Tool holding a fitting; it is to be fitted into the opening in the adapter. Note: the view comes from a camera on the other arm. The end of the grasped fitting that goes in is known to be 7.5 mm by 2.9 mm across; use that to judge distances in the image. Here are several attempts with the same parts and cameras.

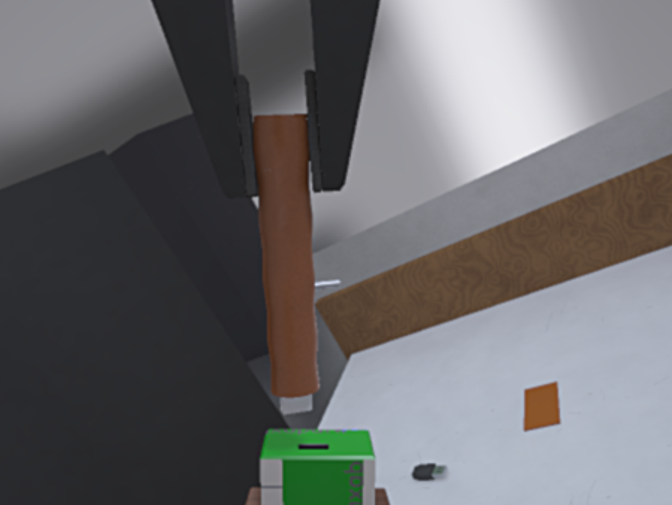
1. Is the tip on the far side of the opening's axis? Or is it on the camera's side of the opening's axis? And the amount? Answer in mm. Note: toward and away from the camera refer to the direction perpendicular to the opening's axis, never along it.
Camera's side, 6 mm

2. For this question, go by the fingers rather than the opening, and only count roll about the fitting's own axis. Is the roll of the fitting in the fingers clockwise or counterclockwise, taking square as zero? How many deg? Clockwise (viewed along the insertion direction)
Counterclockwise, 14°

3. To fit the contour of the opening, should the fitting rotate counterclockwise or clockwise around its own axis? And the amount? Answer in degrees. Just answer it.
Clockwise, 14°

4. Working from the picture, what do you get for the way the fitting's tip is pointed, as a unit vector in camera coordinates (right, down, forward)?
[0.04, 0.93, 0.37]

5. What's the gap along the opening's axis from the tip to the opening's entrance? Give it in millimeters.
13 mm

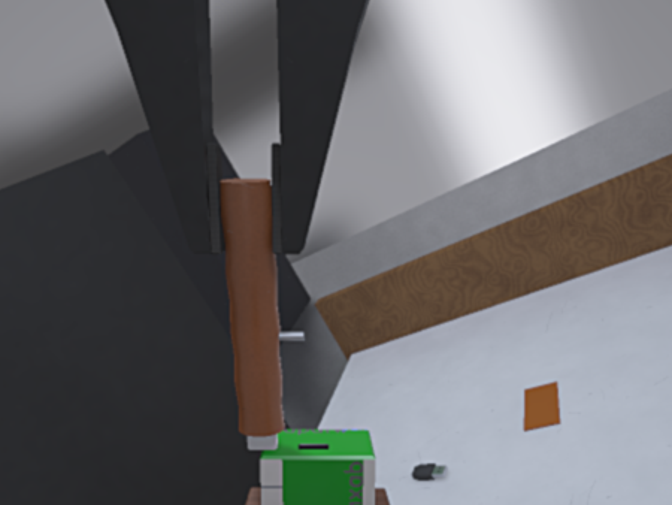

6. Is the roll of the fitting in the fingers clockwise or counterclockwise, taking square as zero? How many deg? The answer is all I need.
0°

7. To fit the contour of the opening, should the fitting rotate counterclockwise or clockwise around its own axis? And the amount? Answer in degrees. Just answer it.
Counterclockwise, 1°

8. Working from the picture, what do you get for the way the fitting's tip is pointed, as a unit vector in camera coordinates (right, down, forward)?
[0.02, 0.92, 0.39]

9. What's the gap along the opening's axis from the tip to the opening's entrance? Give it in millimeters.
0 mm

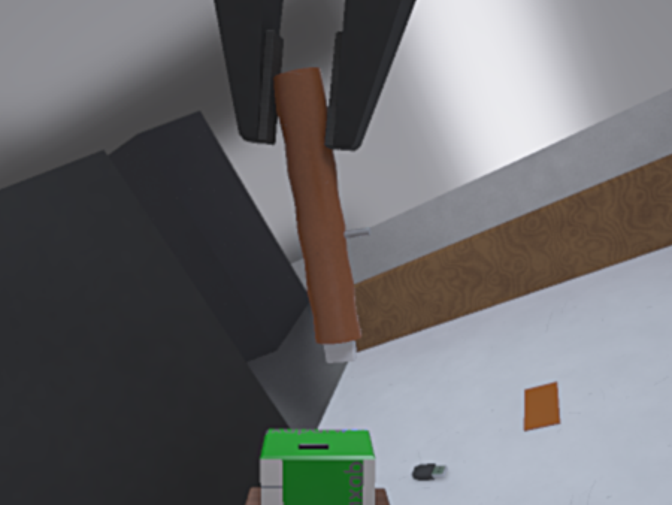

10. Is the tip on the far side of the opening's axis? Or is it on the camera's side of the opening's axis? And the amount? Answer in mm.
0 mm

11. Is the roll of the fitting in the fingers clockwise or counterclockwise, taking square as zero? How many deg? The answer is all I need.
Counterclockwise, 1°

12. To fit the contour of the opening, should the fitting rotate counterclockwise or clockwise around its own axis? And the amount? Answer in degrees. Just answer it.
Counterclockwise, 17°

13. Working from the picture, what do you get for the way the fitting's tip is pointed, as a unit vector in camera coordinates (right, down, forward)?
[0.16, 0.95, 0.26]

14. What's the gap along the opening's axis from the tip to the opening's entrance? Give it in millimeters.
23 mm

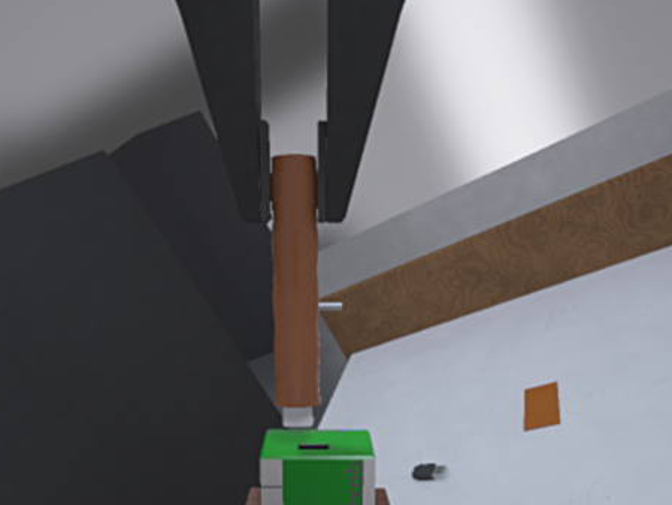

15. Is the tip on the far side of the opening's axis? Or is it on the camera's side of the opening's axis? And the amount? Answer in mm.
0 mm

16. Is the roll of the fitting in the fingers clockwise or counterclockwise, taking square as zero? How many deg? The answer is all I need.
0°

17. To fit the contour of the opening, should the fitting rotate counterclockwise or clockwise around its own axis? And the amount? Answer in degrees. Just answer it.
0°

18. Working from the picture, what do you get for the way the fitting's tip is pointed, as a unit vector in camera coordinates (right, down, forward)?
[0.01, 0.99, 0.14]

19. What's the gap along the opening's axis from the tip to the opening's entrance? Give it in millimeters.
6 mm

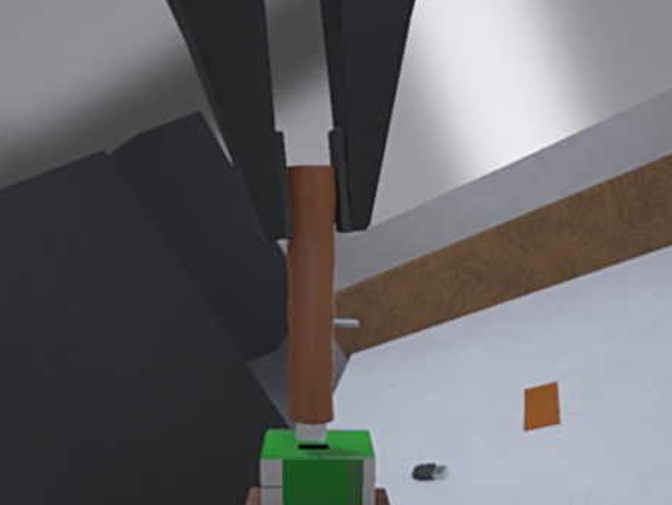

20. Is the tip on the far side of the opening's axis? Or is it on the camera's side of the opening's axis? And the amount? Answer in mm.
Camera's side, 2 mm

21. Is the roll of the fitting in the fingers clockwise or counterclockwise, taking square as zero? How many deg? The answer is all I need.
Clockwise, 25°

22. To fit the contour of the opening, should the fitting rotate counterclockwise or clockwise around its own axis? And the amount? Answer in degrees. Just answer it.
Counterclockwise, 10°

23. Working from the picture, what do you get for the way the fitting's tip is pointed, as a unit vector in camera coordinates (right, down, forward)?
[0.00, 0.97, 0.25]

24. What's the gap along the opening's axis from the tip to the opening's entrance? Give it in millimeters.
3 mm

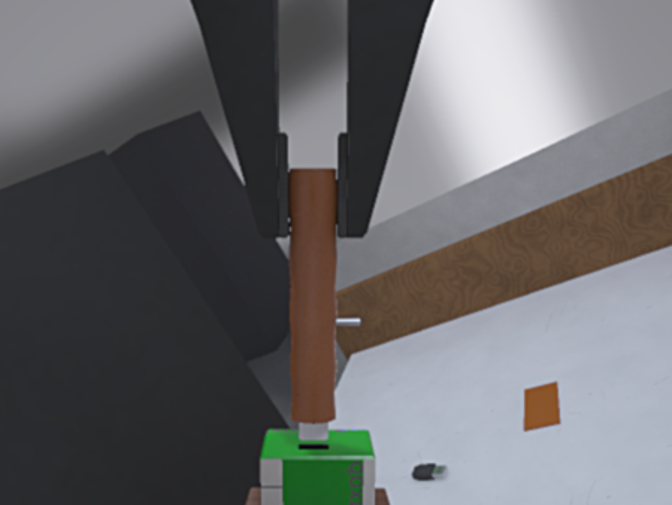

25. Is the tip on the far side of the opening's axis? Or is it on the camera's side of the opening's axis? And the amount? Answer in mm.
0 mm

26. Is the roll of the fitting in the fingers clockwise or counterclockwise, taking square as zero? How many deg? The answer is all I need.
0°

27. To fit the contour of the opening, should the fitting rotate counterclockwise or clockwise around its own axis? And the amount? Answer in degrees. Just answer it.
0°

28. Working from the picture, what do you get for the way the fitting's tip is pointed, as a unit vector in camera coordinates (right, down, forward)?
[0.00, 0.97, 0.25]

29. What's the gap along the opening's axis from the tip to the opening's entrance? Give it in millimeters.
3 mm

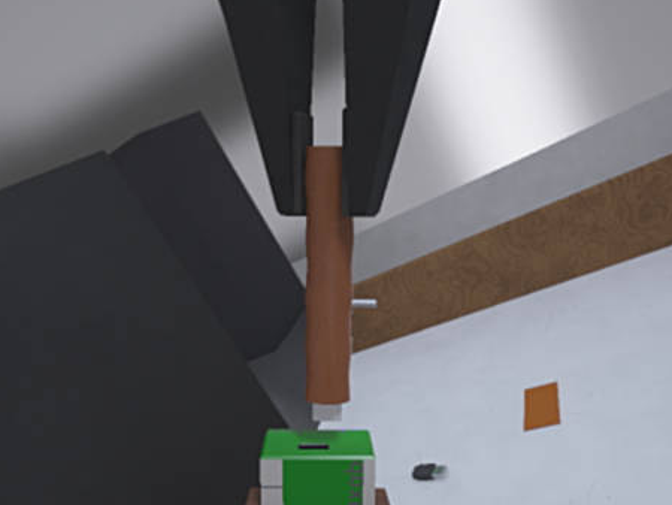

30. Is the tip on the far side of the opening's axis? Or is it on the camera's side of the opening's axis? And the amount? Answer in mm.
Far side, 1 mm

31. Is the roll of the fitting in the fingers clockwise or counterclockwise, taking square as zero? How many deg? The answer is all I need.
Counterclockwise, 28°

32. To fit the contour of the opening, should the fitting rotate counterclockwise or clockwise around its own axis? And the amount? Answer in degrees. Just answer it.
Counterclockwise, 4°

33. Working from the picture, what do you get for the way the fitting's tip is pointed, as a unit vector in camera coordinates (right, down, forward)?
[-0.01, 0.97, 0.26]

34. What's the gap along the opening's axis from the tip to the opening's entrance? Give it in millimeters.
7 mm

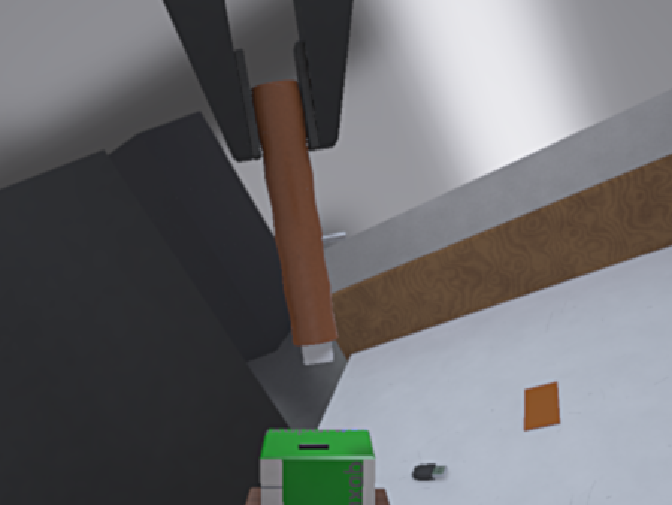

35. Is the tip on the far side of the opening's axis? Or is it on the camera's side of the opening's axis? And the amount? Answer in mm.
Far side, 4 mm

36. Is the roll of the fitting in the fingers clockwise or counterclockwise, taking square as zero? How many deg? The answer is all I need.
Clockwise, 8°

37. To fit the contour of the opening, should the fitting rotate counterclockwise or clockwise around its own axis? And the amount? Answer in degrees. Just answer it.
Counterclockwise, 2°

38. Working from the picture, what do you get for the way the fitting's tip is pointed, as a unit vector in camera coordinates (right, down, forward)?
[0.16, 0.96, 0.24]

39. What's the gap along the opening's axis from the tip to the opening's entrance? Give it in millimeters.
22 mm
